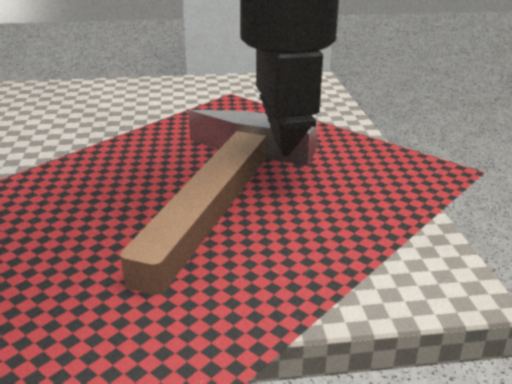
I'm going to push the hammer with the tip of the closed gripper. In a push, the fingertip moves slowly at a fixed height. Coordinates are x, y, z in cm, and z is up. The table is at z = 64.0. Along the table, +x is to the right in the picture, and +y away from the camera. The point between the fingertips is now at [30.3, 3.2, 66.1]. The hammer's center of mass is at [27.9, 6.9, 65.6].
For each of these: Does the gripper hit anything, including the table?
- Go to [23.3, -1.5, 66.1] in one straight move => Yes.
